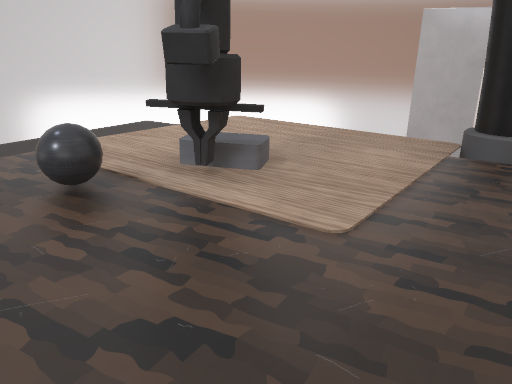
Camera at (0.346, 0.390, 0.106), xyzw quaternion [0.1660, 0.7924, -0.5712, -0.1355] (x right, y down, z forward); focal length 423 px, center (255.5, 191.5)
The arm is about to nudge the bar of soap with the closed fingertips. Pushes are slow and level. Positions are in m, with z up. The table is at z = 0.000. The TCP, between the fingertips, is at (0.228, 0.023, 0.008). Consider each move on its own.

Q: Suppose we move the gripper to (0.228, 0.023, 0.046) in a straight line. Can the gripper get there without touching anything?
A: Yes

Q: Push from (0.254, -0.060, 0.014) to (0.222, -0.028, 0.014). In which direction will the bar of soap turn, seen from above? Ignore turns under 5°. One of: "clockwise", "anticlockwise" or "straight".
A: straight

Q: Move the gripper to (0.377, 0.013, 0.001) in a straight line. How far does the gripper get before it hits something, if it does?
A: About 0.075 m

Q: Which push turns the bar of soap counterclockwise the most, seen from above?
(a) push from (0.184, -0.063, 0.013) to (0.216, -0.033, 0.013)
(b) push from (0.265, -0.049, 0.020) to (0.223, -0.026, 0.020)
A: (a)

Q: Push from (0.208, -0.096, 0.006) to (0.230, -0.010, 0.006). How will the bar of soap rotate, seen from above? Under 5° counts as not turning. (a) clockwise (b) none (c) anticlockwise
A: c

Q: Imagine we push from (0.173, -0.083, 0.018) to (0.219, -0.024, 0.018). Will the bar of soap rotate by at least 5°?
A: Yes
